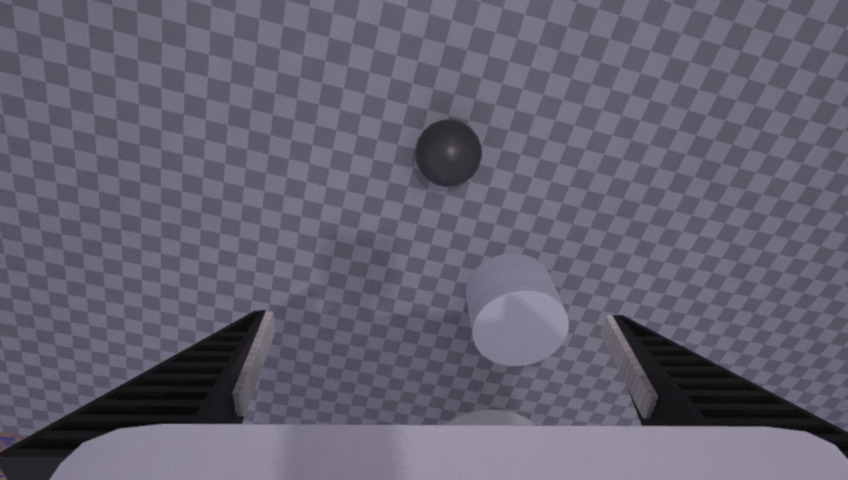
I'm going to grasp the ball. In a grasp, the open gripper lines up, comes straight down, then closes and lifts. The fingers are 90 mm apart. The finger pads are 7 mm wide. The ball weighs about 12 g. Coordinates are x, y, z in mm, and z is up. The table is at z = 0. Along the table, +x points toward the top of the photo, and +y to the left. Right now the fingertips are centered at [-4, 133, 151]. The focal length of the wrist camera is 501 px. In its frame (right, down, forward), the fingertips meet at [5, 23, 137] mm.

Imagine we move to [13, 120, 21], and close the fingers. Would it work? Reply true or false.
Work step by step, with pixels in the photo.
Open fingertips: [360, 122] and [545, 127]
Their height above the table: 21 mm
Way in: clear.
The fingers overlap it by 6 mm from their tips.
They meet a corner or a slope.
That's too steep for friction to hold.
Answer: false

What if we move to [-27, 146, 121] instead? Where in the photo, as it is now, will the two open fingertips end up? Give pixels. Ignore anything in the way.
[265, 319] and [525, 322]

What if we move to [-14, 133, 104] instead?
[309, 259] and [555, 263]

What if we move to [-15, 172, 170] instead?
[101, 409] and [465, 411]

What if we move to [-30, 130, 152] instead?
[296, 392] and [597, 394]
